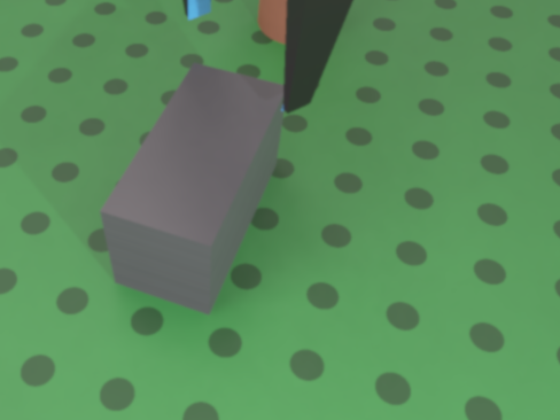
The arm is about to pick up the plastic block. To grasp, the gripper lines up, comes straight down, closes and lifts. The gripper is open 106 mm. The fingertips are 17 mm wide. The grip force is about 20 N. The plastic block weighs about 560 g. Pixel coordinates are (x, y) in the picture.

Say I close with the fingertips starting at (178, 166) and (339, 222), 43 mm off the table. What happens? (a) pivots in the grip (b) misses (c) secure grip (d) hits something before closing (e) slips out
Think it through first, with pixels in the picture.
Way in: a finger hits the plastic block at (170, 142).
Answer: d
